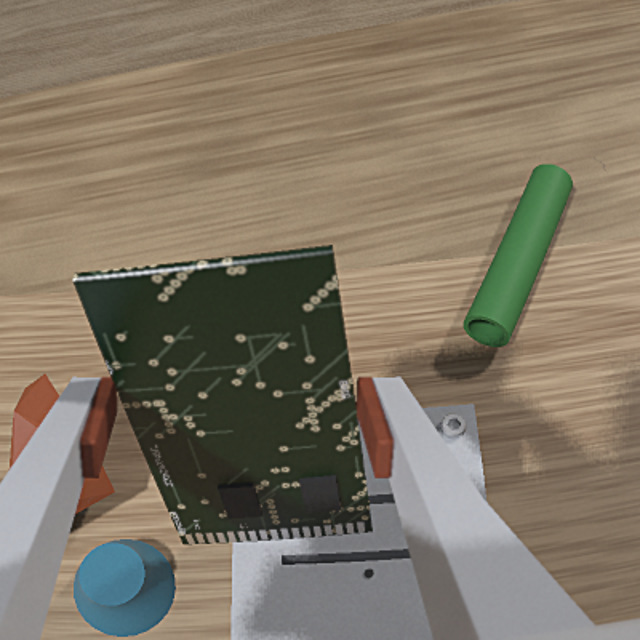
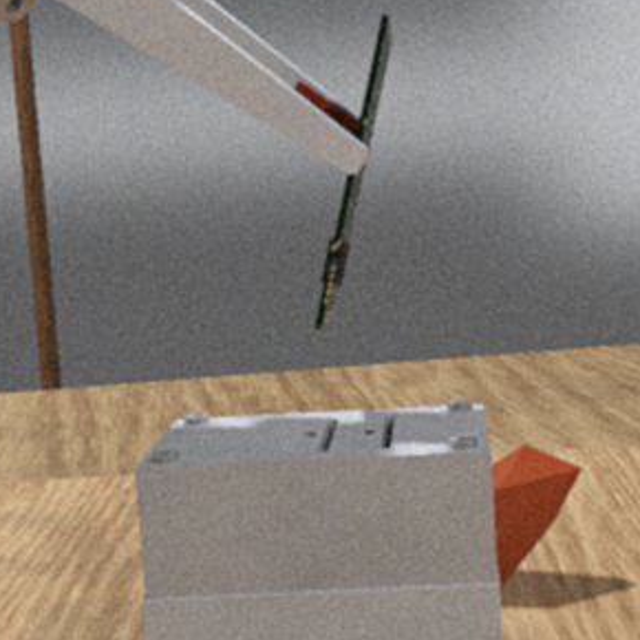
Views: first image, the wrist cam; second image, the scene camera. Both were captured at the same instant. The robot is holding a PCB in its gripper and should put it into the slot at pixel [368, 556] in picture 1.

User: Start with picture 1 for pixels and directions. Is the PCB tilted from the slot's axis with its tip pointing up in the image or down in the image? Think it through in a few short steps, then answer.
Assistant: Tip at [276, 536]
50 mm back along its center line: [225, 357]
If it were straight, that would be at [257, 433]
The difference has a component of 83.6 px up in the image
At about 6.28 px/mm, that's 83.6 / 6.28 = 13.3 mm
Its back end leans asin(13.3 / 50) = 15° that way, so its tip points down in the image
Final answer: Down

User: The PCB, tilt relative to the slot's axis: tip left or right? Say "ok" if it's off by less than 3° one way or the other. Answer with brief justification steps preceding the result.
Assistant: Tip at [276, 536]
50 mm back along its center line: [225, 357]
If it were straight, that would be at [257, 433]
The difference has a component of 32.9 px left
At about 7.07 px/mm, that's 32.9 / 7.07 = 4.7 mm
Its back end leans asin(4.7 / 50) = 5° that way, so its tip points right
Final answer: Right

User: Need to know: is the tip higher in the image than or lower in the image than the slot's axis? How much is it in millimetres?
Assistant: Lower, 0.9 mm
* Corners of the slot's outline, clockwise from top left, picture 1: [281, 555], [453, 545], [454, 554], [281, 564]
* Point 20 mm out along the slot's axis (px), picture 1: [372, 529]
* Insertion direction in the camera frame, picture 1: [0.09, 0.67, 0.73]
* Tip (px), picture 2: [322, 327]
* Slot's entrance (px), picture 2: [328, 434]
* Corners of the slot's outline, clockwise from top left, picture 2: [329, 419], [338, 419], [328, 450], [317, 451]
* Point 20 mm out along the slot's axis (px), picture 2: [322, 343]
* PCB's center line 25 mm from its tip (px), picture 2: [346, 218]
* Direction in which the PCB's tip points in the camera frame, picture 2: [-0.21, 0.97, 0.07]
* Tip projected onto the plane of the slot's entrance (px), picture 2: [328, 420]
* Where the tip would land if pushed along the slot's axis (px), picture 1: [282, 565]
